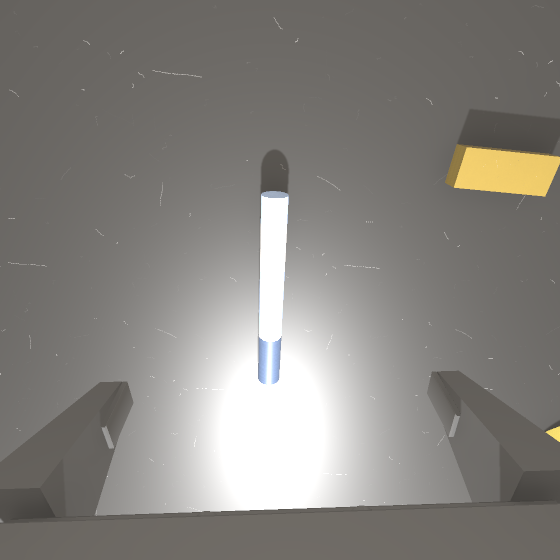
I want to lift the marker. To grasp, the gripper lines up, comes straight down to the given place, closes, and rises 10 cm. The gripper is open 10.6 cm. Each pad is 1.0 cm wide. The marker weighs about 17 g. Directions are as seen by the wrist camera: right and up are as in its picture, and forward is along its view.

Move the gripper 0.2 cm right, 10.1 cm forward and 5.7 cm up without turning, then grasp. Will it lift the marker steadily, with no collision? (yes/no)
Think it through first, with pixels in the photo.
Open fingertips: [199, 252] and [366, 247]
Their height above the table: 0.5 cm
Way in: clear.
The fingers overlap it by 1.1 cm from their tips.
Width at the pads: 1.6 cm
Once gripped, the pads press on it about 5° from head-on.
Weight: about 17 g
Center of mass: [271, 298], 3.4 cm horizontally from the middle of where it's gripped
The pads can hold that.
Answer: yes
